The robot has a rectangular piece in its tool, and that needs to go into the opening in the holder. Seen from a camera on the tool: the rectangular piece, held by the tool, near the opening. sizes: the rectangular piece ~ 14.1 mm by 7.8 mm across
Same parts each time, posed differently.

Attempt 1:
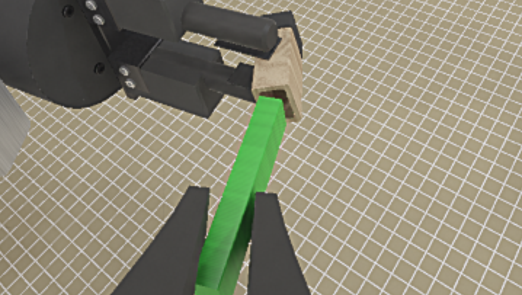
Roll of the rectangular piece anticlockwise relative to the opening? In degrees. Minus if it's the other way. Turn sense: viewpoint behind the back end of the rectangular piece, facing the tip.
-8.0
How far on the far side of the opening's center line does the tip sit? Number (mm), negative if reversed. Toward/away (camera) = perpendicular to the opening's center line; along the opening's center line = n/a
-1
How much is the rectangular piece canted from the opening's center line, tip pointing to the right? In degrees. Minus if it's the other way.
13.1
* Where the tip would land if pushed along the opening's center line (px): (273, 102)

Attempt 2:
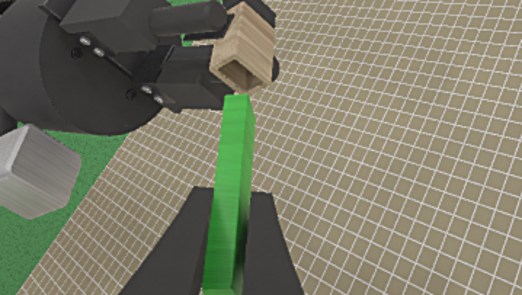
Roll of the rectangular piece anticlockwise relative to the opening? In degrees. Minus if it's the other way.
-30.9
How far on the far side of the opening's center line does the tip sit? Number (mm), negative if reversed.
1
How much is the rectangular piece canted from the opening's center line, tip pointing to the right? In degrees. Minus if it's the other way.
-1.4
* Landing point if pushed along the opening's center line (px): (244, 79)

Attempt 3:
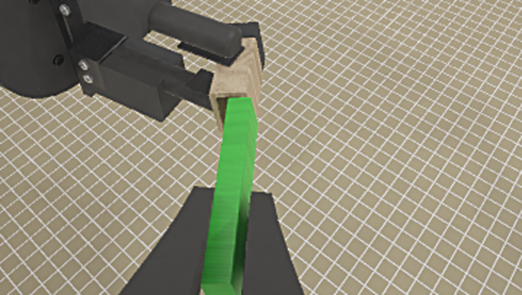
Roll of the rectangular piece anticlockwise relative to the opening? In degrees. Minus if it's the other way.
1.0
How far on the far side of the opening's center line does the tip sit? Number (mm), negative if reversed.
-3
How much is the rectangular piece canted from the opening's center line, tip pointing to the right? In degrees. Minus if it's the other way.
-2.3
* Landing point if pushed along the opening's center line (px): (243, 109)

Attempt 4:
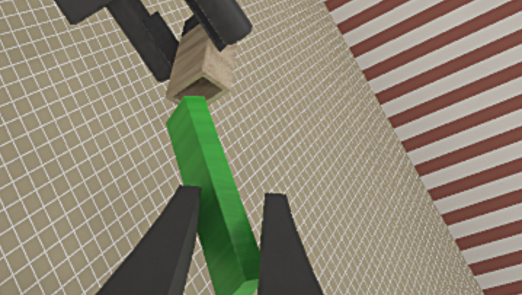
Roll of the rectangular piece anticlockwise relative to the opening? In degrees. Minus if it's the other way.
13.7
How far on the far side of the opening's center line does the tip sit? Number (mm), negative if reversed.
4
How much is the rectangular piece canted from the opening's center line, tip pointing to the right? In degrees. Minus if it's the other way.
-25.4
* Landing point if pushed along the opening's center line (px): (187, 100)

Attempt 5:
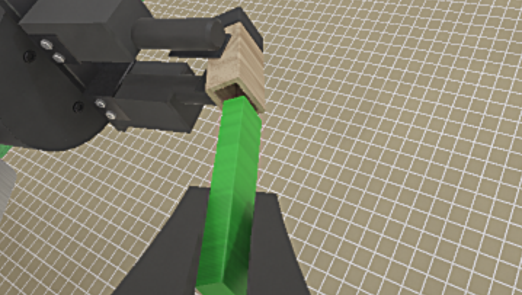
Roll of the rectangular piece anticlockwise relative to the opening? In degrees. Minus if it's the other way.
-2.9
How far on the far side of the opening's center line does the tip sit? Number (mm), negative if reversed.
4
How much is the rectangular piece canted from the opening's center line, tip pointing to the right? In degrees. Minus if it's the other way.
5.1
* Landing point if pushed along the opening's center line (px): (243, 108)
